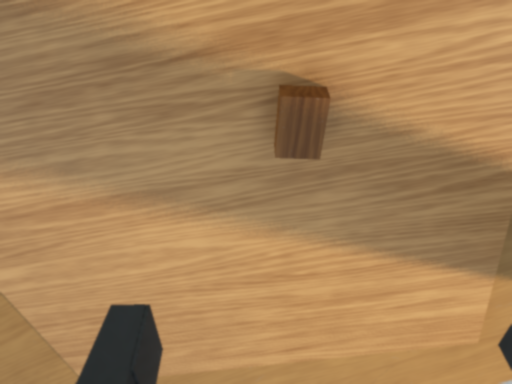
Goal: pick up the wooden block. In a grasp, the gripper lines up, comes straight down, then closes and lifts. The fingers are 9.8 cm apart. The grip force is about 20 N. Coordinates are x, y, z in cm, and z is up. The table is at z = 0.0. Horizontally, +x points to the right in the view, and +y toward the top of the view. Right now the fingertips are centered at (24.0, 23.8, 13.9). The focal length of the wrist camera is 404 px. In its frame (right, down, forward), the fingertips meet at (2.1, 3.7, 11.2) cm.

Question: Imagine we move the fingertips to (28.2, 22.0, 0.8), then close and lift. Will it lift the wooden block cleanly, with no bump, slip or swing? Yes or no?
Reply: No

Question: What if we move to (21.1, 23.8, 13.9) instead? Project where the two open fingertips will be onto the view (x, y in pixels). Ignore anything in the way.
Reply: (53, 328) and (407, 323)

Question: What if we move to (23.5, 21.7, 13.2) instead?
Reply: (156, 347) and (460, 343)

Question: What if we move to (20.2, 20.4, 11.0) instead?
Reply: (88, 312) and (341, 308)

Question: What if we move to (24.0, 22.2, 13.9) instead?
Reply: (164, 357) and (490, 353)

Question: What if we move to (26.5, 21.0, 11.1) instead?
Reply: (249, 303) and (511, 300)

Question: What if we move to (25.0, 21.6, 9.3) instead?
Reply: (213, 257) and (458, 253)
